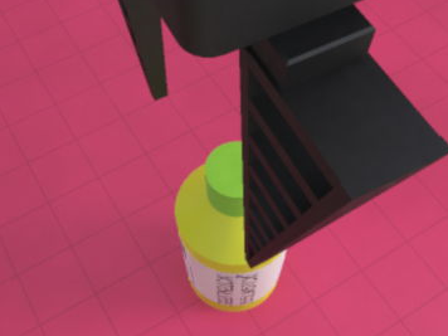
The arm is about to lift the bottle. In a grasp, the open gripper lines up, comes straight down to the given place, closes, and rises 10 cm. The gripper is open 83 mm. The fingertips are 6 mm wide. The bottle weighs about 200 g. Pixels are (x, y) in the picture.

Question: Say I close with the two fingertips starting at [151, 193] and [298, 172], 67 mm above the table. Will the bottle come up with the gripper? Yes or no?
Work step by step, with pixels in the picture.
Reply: Way in: clear.
The fingers overlap it by 28 mm from their tips.
They meet a corner or a slope.
That's too steep for friction to hold.
Answer: No
